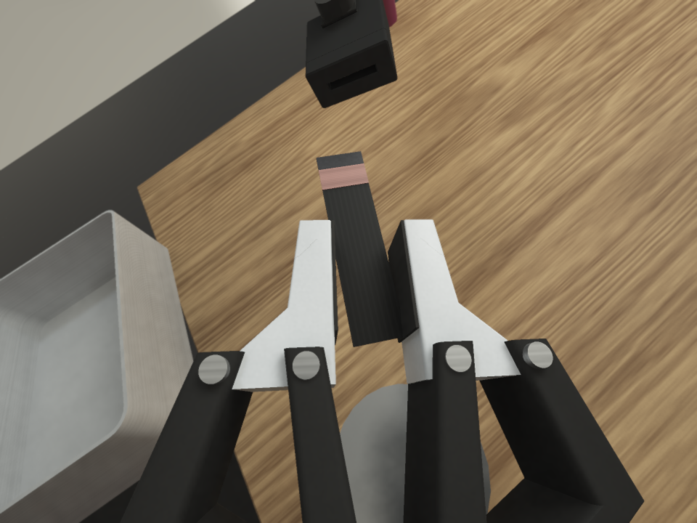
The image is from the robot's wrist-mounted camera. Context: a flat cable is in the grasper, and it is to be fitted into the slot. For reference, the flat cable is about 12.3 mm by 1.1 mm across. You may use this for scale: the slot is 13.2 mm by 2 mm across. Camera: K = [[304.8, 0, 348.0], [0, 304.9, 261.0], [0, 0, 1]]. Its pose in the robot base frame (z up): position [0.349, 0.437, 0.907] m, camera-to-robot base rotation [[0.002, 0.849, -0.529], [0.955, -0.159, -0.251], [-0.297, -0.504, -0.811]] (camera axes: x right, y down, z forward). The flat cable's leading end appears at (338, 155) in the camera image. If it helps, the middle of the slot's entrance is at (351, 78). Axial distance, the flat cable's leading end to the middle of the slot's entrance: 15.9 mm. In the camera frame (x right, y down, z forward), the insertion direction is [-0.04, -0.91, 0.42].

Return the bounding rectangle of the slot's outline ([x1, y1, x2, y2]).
[327, 65, 377, 91]
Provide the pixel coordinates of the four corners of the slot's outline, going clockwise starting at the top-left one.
(327, 84), (374, 65), (377, 72), (330, 91)
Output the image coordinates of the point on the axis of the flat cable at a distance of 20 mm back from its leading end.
(353, 221)
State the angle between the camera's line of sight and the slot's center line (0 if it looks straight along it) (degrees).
34
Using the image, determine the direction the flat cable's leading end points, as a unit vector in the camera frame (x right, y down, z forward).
[-0.20, -0.93, 0.30]
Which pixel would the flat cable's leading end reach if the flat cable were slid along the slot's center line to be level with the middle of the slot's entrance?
(337, 114)
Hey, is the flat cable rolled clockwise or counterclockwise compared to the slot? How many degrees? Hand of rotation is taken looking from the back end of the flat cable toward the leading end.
23° clockwise
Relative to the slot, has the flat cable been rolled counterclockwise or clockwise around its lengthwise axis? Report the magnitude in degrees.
23° clockwise
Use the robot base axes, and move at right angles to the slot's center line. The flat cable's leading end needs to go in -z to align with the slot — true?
No
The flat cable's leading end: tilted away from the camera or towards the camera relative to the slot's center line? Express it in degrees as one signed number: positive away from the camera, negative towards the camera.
-7
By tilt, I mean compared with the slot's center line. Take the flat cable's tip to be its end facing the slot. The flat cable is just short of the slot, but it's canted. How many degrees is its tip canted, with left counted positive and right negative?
+9°
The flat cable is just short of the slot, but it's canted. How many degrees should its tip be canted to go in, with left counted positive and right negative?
-9°
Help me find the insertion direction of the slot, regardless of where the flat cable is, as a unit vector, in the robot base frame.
[-0.99, 0.00, 0.13]
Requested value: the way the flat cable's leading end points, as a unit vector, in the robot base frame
[-0.95, -0.11, 0.28]
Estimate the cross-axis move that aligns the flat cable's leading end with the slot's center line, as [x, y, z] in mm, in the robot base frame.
[1.2, 7.2, 9.0]
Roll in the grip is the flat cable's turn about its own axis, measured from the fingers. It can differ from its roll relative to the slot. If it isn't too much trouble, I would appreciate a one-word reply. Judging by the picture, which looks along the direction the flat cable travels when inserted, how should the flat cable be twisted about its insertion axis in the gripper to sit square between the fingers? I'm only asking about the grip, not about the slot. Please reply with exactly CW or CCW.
CW
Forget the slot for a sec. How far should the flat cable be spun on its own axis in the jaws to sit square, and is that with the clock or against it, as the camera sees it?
2 degrees with the clock
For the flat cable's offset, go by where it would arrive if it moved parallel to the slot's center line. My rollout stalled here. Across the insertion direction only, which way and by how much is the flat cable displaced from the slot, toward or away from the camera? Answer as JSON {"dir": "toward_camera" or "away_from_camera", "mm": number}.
{"dir": "away_from_camera", "mm": 10.7}
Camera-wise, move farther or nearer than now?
Nearer
